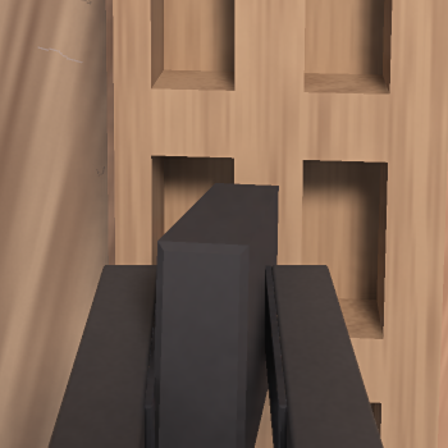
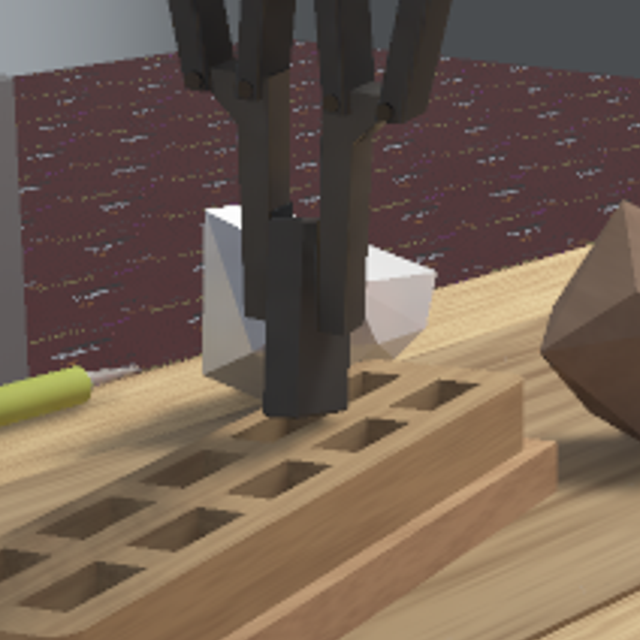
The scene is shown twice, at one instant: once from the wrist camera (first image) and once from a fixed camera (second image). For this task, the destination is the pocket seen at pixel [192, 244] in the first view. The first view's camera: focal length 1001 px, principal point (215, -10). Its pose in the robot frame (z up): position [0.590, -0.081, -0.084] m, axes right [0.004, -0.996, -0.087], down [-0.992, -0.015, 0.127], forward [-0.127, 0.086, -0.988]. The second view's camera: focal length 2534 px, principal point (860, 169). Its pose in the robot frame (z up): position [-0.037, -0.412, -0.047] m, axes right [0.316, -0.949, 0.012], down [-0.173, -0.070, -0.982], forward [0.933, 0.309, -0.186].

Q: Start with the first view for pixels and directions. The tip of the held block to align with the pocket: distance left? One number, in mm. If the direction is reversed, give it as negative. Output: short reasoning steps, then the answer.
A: Tip at (245, 267), pocket at (192, 244)
Gap along the axis ≈ 4.3 mm
Pushed straight in, it lands at (247, 256)
Its miss has a component of 56.0 px right
Scale that way ≈ 6.17 px/mm
Offset = 56.0 / 6.17 = 9.1 mm
Final answer: 9.1
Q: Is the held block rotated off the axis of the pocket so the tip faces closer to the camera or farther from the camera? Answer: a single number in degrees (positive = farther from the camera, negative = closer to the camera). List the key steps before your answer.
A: If it were straight, the held block would be seen about 23° from end-on
It's seen about 13° from end-on
Its back end leans 23 - 13 = 10° closer to the camera, so its tip points farther from the camera
Final answer: 10
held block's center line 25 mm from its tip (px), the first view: (227, 306)
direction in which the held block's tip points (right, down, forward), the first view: [0.13, 0.06, 0.99]
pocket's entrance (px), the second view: (279, 425)
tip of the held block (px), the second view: (305, 414)
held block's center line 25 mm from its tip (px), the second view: (309, 319)
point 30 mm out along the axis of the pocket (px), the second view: (276, 315)
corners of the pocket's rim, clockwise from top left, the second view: (227, 437), (287, 408), (330, 413), (272, 443)
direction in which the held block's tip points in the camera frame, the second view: [-0.03, 1.00, -0.01]
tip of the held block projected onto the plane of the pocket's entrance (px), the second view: (306, 430)
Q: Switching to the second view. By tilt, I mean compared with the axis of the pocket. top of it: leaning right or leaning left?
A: right
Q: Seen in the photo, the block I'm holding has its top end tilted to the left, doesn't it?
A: No
